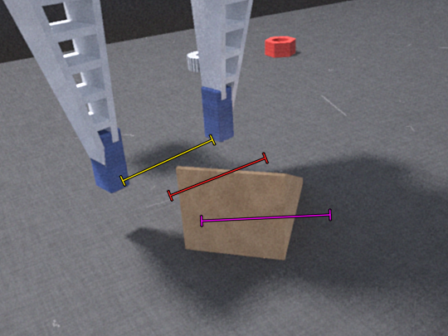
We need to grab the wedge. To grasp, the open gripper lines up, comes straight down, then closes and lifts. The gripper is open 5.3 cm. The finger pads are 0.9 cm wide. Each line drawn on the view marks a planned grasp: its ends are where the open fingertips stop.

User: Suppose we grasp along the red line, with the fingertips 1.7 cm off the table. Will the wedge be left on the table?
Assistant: Yes.
